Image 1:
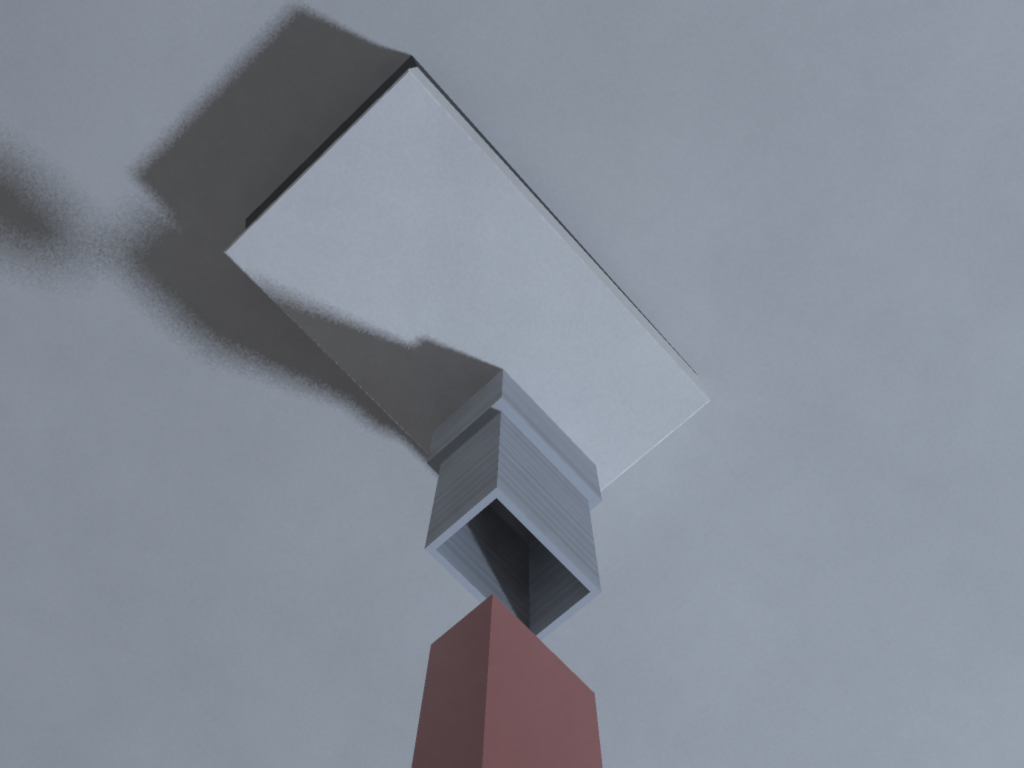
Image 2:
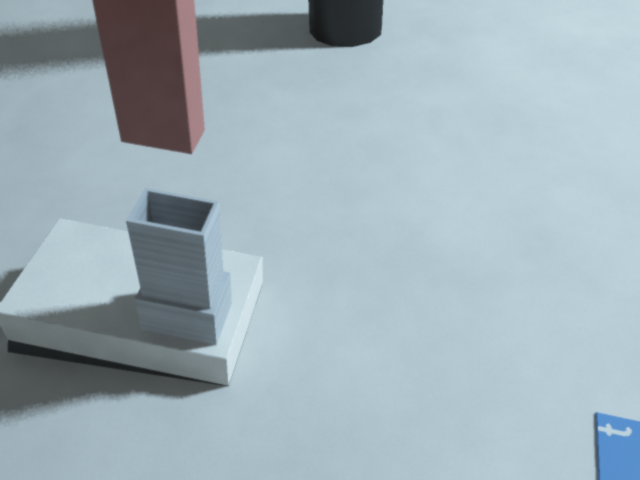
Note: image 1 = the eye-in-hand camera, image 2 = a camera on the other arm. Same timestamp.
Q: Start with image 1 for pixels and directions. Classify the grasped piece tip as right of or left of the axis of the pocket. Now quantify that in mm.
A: 0 mm
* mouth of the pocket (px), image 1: (513, 570)
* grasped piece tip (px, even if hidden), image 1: (513, 665)
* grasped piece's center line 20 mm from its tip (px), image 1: (511, 753)
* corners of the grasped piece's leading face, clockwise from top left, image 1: (440, 641), (492, 598), (585, 689), (533, 729)
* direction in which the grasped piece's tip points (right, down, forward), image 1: [0.01, -0.30, 0.95]
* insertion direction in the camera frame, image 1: [0.01, -0.30, 0.95]
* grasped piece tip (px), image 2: (164, 138)
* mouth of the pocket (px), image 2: (173, 210)
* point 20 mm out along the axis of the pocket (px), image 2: (167, 163)
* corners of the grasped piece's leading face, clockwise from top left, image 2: (138, 123), (201, 134), (190, 154), (125, 143)
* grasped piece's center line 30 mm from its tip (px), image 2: (150, 44)
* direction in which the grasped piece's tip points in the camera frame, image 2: [-0.07, 0.69, 0.72]
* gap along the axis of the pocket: 29 mm
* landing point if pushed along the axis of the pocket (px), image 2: (173, 210)
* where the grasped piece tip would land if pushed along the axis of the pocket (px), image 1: (514, 569)
